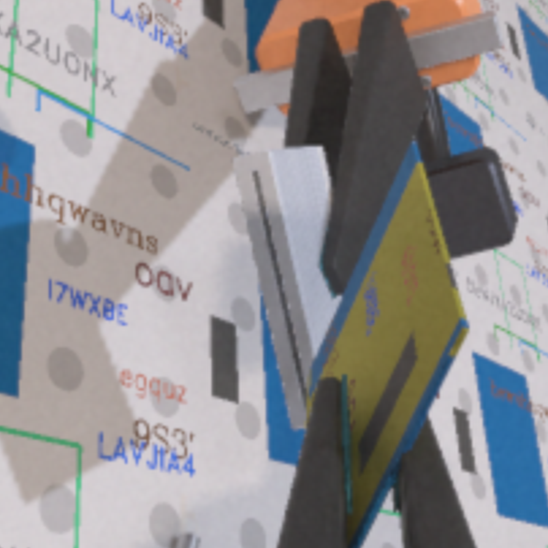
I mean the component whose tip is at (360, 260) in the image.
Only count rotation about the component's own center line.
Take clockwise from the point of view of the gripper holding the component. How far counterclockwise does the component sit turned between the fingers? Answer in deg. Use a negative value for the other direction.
-26

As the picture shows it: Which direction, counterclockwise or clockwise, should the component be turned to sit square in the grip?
Counterclockwise

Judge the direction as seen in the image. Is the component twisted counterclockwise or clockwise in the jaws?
Clockwise
